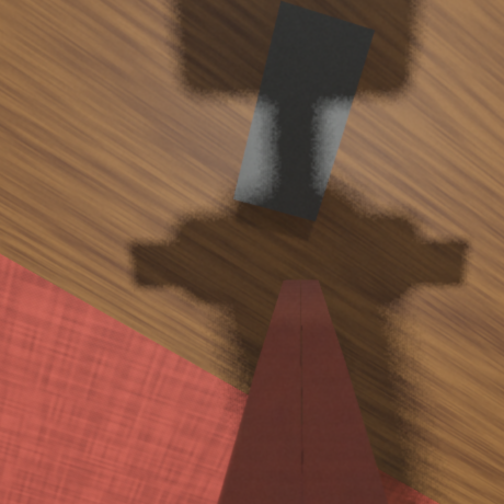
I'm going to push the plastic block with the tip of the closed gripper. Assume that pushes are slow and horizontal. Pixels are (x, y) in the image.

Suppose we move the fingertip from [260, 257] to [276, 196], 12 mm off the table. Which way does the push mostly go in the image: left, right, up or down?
up

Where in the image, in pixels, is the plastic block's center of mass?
[299, 117]

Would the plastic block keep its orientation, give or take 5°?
Yes.
